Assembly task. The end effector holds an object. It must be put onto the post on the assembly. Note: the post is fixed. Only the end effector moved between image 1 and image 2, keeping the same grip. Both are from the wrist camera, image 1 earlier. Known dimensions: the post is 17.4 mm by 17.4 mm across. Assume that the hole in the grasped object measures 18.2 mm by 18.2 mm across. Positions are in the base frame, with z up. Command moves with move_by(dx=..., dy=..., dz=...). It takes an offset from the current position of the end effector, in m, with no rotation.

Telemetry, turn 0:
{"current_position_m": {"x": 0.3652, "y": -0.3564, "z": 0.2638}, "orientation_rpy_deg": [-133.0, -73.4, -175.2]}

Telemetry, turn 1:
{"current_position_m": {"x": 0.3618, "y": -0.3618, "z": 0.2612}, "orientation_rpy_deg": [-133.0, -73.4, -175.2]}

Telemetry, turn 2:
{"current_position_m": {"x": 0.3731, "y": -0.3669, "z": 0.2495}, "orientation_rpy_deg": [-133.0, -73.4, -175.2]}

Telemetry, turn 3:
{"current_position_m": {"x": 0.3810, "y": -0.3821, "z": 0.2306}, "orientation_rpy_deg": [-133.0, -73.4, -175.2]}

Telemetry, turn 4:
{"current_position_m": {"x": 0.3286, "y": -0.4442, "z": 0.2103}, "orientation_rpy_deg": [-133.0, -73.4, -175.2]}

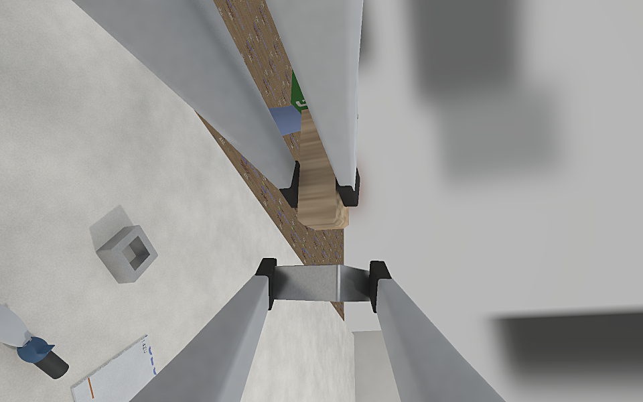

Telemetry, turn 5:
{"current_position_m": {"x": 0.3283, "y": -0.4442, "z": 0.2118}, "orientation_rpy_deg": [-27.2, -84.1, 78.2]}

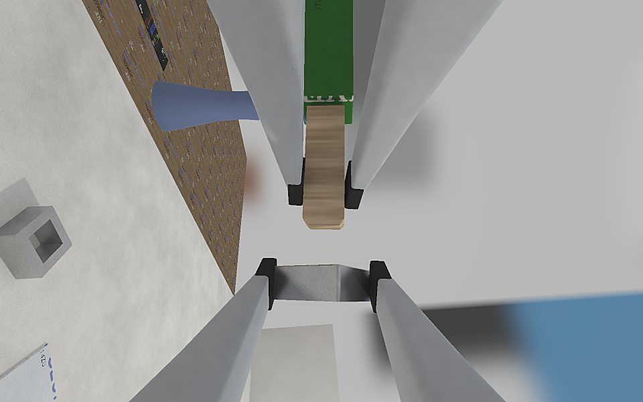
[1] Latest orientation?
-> [-27.2, -84.1, 78.2]
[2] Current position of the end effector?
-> {"x": 0.3283, "y": -0.4442, "z": 0.2118}
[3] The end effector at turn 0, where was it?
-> {"x": 0.3652, "y": -0.3564, "z": 0.2638}
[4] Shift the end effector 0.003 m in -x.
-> move_by(dx=-0.0030, dy=0.0000, dz=0.0000)
